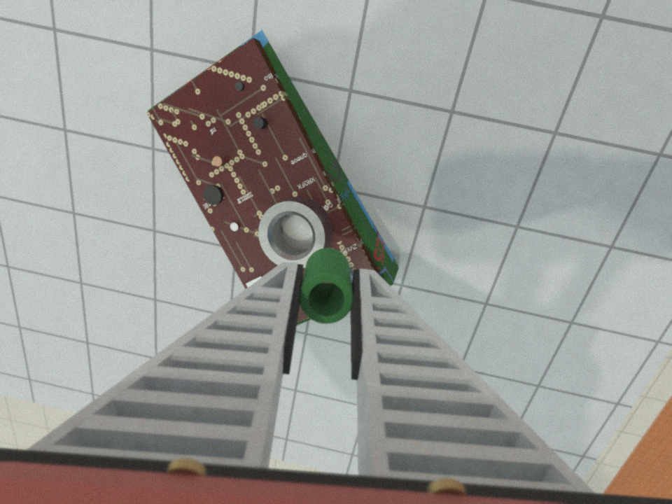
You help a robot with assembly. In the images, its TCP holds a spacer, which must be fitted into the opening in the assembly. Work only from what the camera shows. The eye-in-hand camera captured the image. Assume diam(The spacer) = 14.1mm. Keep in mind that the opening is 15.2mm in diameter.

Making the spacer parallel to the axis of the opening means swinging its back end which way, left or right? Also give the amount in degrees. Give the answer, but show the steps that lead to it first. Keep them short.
Tip at (327, 269)
20 mm back along its center line: (326, 289)
If it were straight, that would be at (309, 290)
The difference has a component of 16.8 px right
At about 3.49 px/mm, that's 16.8 / 3.49 = 4.8 mm
Its back end leans asin(4.8 / 20) = 14° that way, so its tip points left
Answer: left, 14°

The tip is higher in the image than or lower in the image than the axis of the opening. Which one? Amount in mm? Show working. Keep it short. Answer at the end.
Tip at (327, 269), opening at (291, 236)
Gap along the axis ≈ 15.5 mm
Pushed straight in, it lands at (338, 256)
Its miss has a component of 17.3 px down in the image
Scale that way ≈ 2.73 px/mm
Offset = 17.3 / 2.73 = 6.3 mm
Answer: lower, 6.3 mm

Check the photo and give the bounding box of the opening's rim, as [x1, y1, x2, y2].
[271, 215, 311, 256]

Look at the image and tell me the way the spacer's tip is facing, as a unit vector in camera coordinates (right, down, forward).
[-0.01, -0.25, 0.97]

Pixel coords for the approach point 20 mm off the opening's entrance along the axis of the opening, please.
(270, 250)

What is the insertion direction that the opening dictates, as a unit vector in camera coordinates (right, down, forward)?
[0.23, -0.26, 0.94]
